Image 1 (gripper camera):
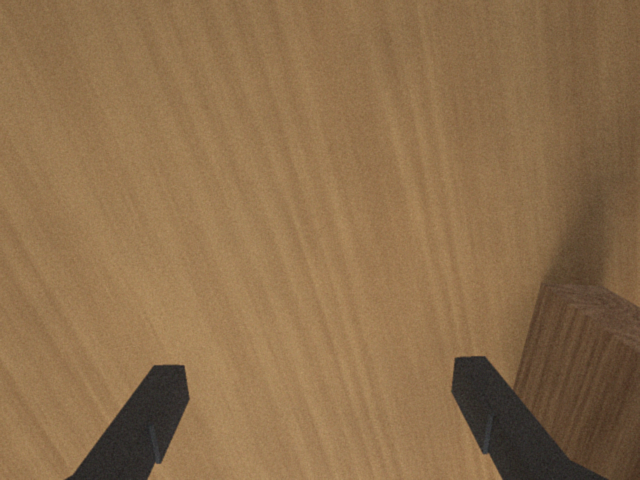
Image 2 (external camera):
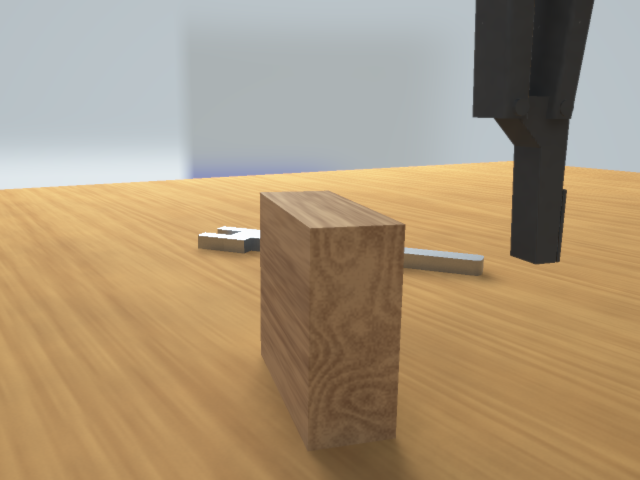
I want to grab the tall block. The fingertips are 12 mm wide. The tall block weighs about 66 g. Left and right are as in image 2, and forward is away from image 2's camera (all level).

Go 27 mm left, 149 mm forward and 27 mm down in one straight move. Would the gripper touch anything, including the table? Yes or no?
No
